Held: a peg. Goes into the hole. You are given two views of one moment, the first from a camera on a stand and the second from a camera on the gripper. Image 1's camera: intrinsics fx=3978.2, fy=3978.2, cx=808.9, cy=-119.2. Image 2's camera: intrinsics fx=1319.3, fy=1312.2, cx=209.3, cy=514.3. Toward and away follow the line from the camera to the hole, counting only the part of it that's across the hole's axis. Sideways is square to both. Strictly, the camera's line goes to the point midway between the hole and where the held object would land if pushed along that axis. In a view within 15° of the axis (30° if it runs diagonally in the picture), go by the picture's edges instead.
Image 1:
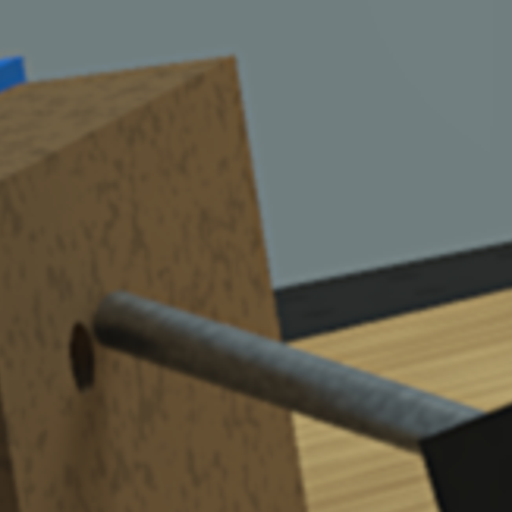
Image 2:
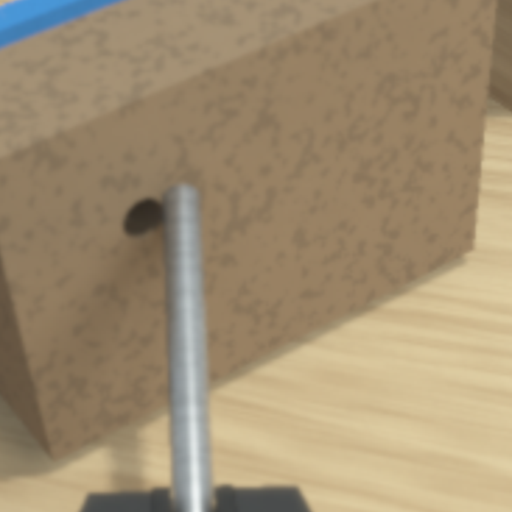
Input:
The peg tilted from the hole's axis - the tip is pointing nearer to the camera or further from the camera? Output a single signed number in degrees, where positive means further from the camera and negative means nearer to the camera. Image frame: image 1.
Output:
29
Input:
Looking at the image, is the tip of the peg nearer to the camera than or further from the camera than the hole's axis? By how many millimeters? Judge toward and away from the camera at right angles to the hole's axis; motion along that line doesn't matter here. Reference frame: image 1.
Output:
Further, 4.4 mm
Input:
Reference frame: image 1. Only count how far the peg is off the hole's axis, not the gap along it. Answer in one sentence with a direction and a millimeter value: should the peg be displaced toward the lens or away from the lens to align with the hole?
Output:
It should be displaced 4.4 mm toward the lens.
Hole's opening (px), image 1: (82, 359)
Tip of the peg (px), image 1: (112, 318)
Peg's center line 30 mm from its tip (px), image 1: (397, 415)
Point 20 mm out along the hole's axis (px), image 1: (337, 327)
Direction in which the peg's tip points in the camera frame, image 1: [-0.79, -0.17, 0.59]
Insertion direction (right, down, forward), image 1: [-0.98, 0.13, 0.13]
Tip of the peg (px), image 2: (180, 195)
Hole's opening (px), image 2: (143, 219)
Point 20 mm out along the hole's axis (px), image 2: (234, 305)
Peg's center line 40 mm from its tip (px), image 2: (192, 488)
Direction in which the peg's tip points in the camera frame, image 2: [-0.04, -0.89, 0.45]
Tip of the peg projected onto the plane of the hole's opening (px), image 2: (175, 190)
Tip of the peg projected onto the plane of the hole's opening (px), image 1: (96, 320)
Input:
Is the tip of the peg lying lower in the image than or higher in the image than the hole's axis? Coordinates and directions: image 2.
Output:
Higher
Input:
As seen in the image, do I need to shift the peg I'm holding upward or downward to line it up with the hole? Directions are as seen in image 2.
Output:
downward
